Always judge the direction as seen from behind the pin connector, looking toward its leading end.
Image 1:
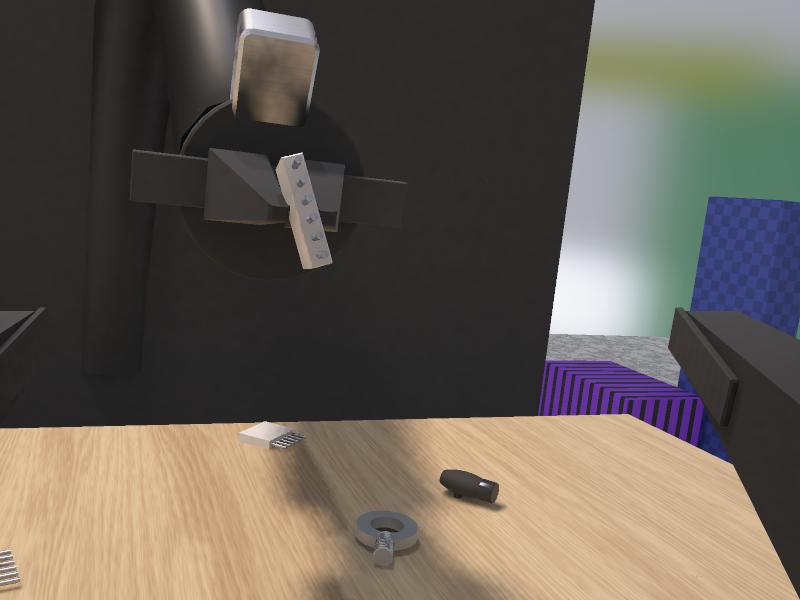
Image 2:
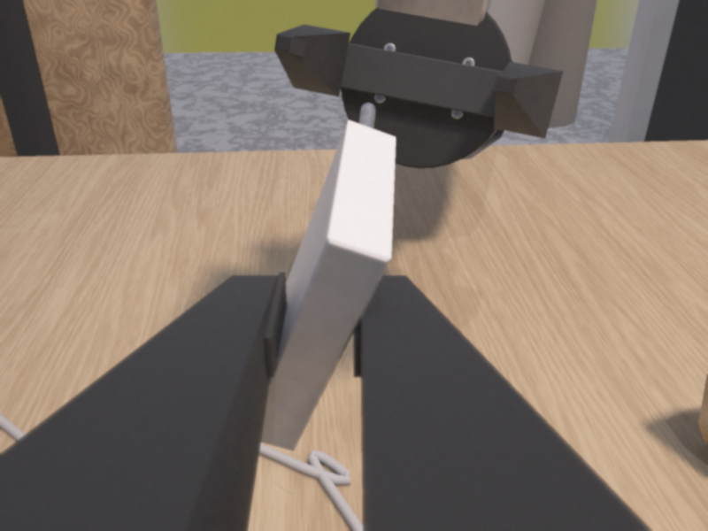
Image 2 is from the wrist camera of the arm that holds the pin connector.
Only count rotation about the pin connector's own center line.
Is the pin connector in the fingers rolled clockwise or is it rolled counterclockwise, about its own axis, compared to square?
Clockwise
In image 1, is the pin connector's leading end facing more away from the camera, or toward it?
Toward
